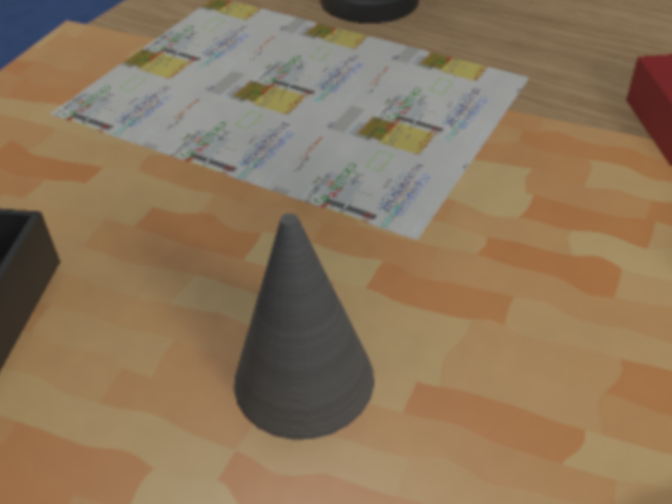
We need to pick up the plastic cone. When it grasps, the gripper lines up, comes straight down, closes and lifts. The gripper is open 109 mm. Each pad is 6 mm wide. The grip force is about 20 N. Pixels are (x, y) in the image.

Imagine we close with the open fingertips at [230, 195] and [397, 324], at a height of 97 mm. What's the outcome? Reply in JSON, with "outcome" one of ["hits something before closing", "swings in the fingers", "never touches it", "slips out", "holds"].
{"outcome": "holds"}
